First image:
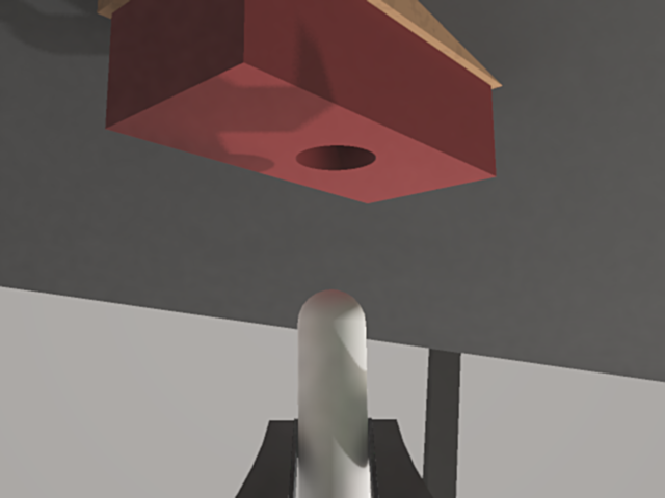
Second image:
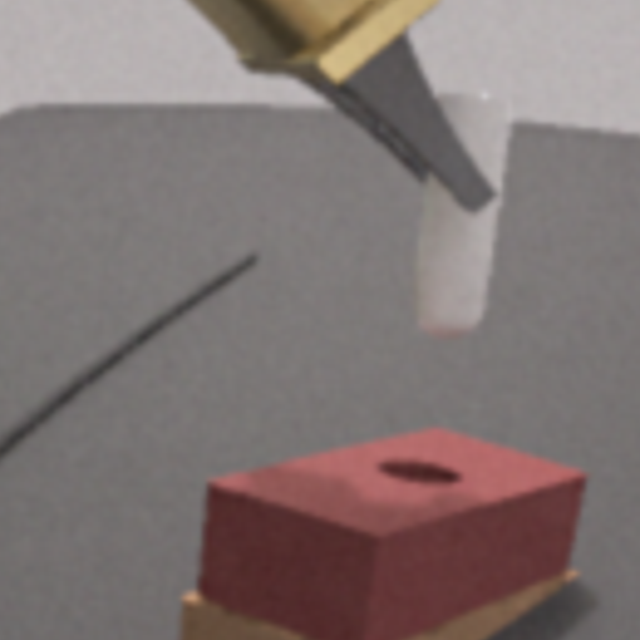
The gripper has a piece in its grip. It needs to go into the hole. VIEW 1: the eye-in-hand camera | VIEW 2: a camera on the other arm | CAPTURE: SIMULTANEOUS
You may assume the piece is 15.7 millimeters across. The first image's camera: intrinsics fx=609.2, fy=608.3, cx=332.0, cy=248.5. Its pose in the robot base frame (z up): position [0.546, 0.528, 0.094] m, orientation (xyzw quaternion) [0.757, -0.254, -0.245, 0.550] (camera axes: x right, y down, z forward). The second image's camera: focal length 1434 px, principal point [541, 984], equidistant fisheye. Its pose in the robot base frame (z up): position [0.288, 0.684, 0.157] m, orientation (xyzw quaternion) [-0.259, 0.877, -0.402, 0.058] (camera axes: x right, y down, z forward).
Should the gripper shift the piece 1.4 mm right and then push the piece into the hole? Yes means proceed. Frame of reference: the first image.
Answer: No. Swing the piece's rear end 2° to the far side, pivoting on its tip. Then make that move, and slide it straight in.
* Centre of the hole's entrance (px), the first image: [335, 158]
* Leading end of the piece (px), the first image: [331, 290]
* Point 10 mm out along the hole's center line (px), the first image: [336, 198]
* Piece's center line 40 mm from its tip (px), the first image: [333, 470]
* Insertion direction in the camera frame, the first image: [-0.01, -0.99, 0.17]
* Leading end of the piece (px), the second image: [443, 336]
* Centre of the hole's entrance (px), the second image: [419, 471]
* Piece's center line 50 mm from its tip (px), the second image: [473, 113]
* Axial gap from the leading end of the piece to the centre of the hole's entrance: 32.1 mm
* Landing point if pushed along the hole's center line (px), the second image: [421, 473]
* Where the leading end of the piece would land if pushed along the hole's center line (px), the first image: [330, 158]

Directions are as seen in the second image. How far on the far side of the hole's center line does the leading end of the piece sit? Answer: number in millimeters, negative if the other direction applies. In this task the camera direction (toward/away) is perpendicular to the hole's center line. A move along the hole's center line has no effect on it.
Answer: -1.3
